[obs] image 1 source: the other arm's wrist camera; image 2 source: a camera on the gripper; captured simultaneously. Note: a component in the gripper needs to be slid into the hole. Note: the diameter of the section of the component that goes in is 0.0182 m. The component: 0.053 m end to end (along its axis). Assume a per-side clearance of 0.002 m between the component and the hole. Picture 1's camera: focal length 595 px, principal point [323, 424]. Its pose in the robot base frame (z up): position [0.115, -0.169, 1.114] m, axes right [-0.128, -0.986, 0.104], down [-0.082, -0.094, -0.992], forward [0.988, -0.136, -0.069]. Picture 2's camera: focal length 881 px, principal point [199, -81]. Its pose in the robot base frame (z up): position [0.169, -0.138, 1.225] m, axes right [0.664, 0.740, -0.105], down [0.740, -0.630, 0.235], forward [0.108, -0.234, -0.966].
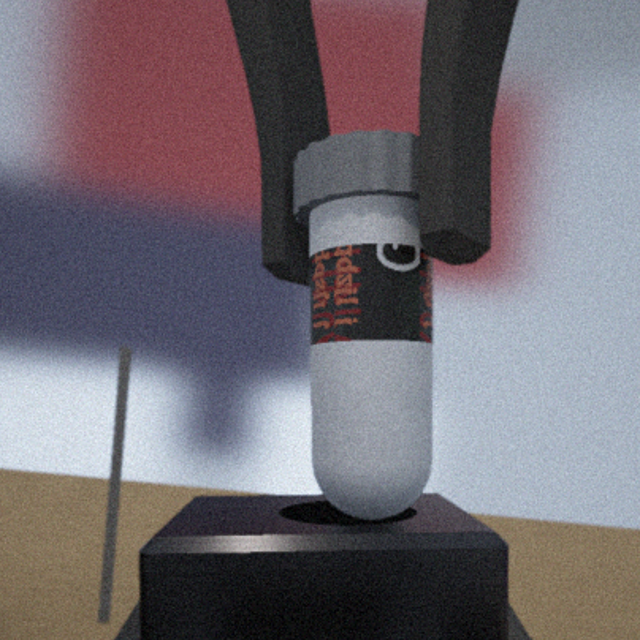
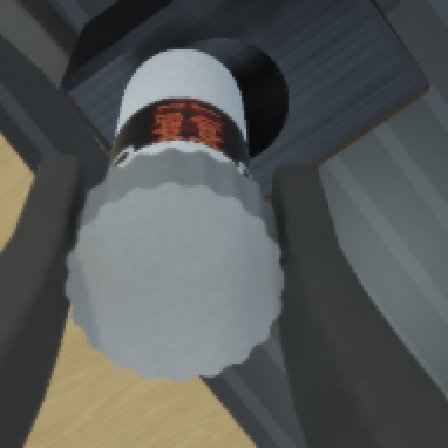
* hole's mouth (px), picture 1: [347, 511]
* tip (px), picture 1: [371, 517]
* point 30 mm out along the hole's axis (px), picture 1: [346, 324]
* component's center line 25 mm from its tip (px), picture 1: [371, 352]
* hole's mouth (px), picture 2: [220, 102]
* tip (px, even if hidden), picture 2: [183, 86]
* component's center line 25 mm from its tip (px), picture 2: [180, 158]
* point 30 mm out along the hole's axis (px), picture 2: [226, 196]
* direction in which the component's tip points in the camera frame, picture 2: [0.00, -0.20, 0.98]
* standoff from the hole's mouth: 0.1 mm
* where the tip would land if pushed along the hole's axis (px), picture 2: [183, 86]
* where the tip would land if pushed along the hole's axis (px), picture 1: [371, 518]
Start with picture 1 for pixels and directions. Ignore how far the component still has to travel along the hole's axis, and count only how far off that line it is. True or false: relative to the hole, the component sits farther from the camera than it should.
False
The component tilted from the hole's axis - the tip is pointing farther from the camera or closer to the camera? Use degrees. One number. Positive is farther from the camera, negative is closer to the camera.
0
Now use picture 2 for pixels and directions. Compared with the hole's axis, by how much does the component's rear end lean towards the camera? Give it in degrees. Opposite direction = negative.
0
